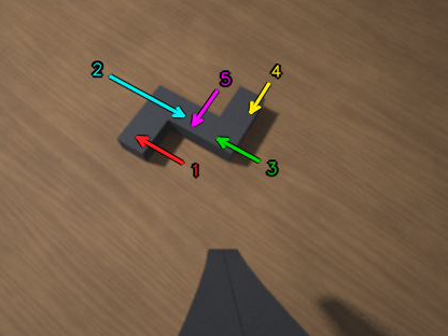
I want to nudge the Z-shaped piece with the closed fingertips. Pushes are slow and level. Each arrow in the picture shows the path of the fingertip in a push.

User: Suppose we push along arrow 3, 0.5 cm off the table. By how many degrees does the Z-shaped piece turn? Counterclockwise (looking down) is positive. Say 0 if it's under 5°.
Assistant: 0

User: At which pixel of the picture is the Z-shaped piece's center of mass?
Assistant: [194, 123]

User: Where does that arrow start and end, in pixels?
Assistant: From [258, 160] to [218, 139]
